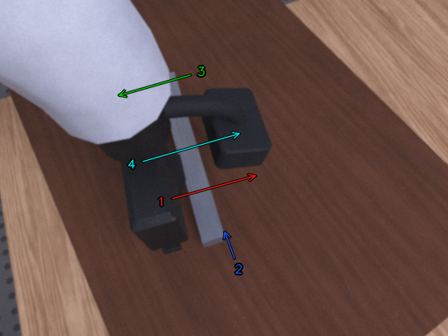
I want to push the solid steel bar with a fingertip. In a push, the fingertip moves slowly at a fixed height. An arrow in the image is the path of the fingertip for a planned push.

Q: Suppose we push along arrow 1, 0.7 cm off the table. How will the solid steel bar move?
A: It slides, and turns counterclockwise by about 35° (seen from above).
